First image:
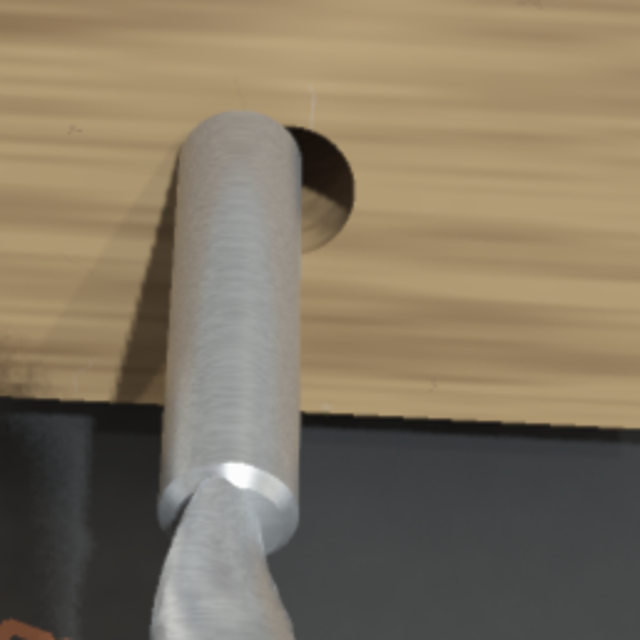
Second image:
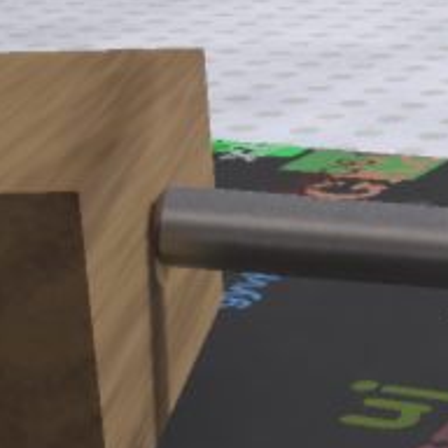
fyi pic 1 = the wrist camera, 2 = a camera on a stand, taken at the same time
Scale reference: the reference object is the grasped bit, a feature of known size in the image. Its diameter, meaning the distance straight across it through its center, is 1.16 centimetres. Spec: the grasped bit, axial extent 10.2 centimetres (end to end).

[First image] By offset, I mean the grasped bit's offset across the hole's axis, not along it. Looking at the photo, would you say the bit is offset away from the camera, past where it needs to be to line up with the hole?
No
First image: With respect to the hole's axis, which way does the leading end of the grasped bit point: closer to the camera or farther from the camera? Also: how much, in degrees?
6° closer
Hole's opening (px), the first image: (286, 193)
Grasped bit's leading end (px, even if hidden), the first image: (240, 158)
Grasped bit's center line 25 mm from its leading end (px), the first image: (234, 346)
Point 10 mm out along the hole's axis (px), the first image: (284, 253)
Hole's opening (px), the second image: (161, 240)
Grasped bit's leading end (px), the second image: (158, 225)
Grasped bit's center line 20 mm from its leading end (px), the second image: (300, 236)
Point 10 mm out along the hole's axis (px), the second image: (231, 239)
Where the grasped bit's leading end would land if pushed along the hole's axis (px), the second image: (154, 225)
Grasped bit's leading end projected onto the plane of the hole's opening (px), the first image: (240, 155)
